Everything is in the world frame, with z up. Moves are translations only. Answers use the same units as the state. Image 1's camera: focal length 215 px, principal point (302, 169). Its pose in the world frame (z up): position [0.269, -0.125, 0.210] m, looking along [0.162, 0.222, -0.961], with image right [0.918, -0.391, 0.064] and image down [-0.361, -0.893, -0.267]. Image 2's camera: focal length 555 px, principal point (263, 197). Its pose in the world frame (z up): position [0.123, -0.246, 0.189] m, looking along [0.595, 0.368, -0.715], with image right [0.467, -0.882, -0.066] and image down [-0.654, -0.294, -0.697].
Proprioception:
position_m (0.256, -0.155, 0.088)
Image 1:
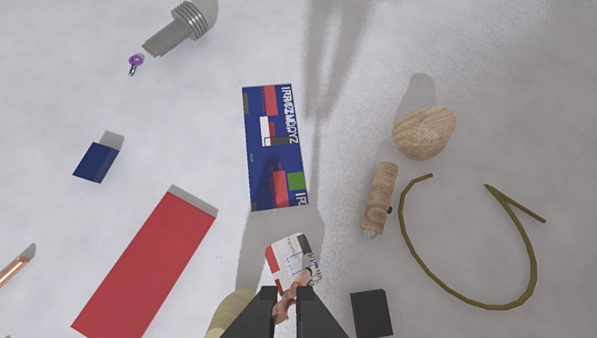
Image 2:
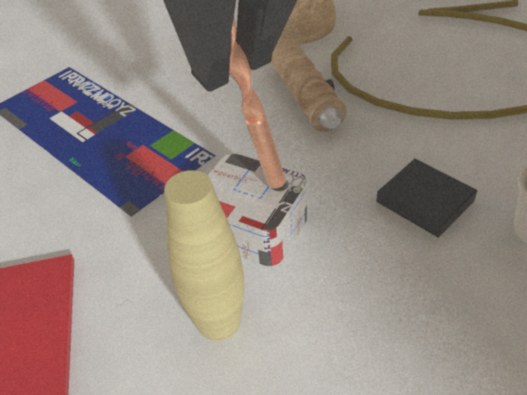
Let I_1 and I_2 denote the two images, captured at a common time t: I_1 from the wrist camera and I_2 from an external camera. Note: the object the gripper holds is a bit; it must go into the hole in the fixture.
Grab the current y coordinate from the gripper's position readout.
-0.155 m

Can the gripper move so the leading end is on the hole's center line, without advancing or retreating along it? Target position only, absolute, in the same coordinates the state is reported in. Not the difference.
(0.258, -0.155, 0.088)
